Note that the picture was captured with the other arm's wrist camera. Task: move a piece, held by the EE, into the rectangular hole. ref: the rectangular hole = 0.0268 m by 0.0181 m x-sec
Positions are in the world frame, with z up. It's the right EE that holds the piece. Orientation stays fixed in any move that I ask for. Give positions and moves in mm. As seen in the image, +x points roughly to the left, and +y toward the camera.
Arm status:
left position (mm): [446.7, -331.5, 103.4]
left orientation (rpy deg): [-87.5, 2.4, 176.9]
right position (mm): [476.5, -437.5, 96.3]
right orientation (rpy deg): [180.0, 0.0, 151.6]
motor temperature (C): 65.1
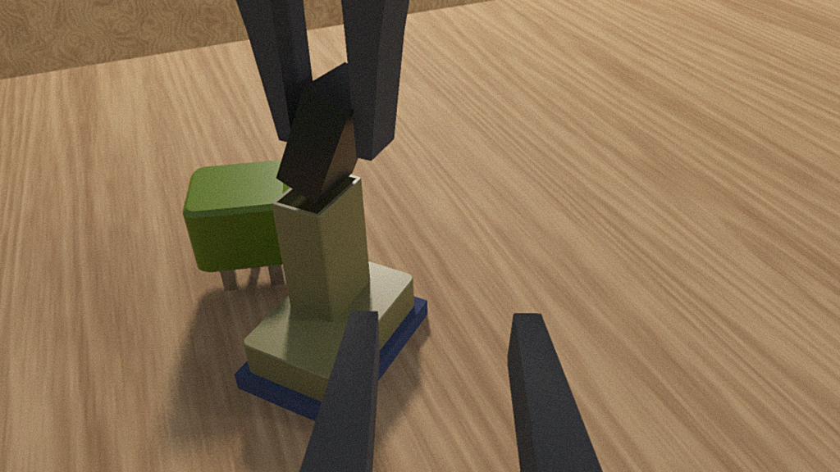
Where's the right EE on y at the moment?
-437.5

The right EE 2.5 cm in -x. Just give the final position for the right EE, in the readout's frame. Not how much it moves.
[451.5, -437.5, 96.3]

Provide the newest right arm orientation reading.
[180.0, 0.0, 151.6]

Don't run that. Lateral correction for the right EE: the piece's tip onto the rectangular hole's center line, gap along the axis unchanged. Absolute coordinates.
[476.5, -437.5, 96.3]
